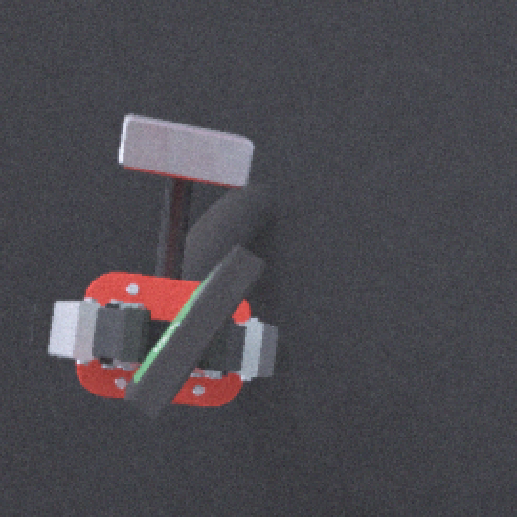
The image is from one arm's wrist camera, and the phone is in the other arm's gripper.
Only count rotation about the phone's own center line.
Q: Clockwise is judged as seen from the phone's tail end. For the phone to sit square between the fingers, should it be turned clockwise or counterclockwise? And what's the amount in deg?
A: clockwise, 27 degrees
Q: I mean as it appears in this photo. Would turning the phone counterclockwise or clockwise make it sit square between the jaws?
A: counterclockwise
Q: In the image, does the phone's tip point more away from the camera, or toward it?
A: toward
